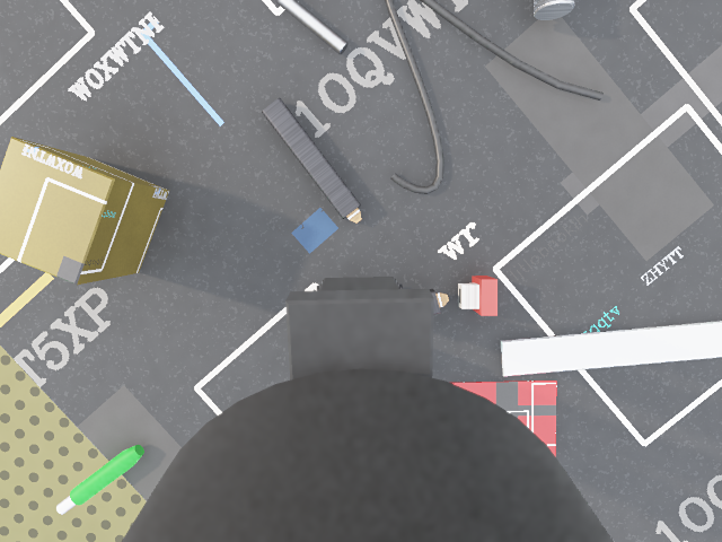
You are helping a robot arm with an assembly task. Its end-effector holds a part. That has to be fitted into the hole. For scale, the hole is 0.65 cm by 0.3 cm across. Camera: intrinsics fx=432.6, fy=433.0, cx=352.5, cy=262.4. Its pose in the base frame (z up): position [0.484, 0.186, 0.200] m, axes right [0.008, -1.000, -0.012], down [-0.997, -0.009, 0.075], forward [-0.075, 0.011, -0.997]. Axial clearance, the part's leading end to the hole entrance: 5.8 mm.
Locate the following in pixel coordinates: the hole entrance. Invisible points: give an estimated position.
(459, 295)
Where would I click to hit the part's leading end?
(448, 297)
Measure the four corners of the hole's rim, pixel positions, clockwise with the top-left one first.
(459, 288), (460, 289), (460, 303), (459, 302)
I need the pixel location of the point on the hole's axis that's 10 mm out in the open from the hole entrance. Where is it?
(437, 296)
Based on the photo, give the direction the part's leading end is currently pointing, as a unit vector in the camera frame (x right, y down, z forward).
[0.96, -0.26, -0.04]
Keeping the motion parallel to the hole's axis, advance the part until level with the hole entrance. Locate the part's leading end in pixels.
(461, 297)
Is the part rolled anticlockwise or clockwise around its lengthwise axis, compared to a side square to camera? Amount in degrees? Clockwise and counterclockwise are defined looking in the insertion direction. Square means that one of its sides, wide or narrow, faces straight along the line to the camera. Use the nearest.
Unclear from this view: probably between 26 degrees clockwise and 11 degrees anticlockwise. I'd look again from closer, or from another side.
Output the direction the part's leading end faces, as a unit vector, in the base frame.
[0.27, -0.96, 0.01]
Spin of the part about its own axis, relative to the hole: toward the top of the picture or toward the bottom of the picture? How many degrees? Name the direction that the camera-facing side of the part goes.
Unclear from this view: probably between 26 degrees up and 11 degrees down. A closer look or another angle would help.
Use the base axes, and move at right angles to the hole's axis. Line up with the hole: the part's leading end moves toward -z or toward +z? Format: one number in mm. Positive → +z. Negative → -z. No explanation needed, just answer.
-2.5
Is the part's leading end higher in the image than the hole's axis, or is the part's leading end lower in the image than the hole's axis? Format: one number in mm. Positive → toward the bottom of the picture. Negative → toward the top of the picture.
0.6
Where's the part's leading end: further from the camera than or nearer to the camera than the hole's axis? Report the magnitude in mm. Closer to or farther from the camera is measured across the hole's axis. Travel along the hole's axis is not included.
nearer, 2.4 mm
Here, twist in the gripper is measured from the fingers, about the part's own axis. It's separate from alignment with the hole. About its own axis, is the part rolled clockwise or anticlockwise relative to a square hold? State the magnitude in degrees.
Unclear from this view: probably between 5 degrees anticlockwise and 42 degrees anticlockwise. I'd look again from closer, or from another side.
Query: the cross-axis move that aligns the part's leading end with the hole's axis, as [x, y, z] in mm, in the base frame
[0.2, 0.0, -2.5]
